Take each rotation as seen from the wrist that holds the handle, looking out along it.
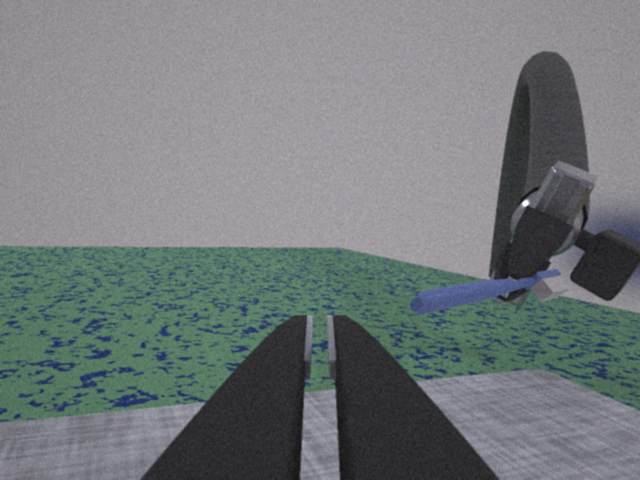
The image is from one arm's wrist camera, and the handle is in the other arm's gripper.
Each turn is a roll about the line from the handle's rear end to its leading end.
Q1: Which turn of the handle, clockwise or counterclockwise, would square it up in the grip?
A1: clockwise
